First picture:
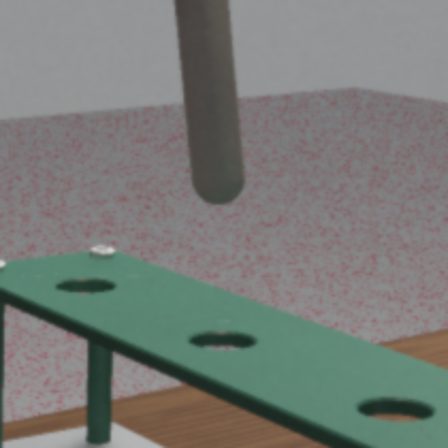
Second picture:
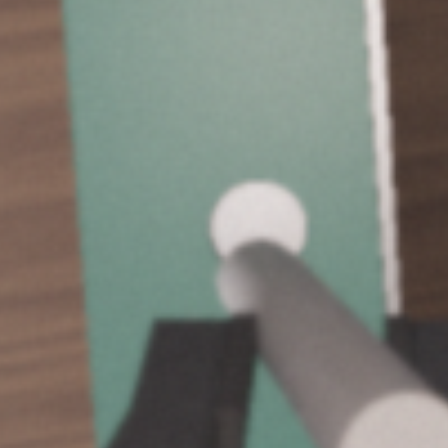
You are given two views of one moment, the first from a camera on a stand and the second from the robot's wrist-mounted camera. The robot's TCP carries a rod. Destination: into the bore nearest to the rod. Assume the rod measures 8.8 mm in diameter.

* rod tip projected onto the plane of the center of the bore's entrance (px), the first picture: x=217, y=337
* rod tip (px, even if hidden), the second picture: x=255, y=273

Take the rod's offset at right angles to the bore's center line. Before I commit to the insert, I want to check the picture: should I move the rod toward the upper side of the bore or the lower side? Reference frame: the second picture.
Move it toward the upper side in the picture.

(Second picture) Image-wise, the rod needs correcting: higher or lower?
Higher
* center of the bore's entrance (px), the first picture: x=222, y=339
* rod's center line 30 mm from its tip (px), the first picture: x=203, y=22
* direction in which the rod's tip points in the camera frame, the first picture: [0.10, 0.98, 0.15]
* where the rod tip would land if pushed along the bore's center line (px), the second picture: x=257, y=244
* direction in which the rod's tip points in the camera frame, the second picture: [-0.15, -0.08, 0.98]

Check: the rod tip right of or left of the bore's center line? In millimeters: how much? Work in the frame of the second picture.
left, 0.1 mm
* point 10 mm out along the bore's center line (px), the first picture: x=223, y=279
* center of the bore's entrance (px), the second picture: x=258, y=229
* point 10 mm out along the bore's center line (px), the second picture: x=257, y=241
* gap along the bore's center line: 22.2 mm

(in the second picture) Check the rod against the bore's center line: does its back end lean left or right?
right

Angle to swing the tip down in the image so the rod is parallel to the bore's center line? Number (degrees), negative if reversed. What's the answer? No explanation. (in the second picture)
0.0
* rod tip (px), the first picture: x=220, y=203

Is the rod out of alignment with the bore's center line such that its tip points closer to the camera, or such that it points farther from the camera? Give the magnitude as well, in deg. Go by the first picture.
farther, 4.2°

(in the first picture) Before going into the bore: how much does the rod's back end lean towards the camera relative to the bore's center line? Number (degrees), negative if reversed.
4.2
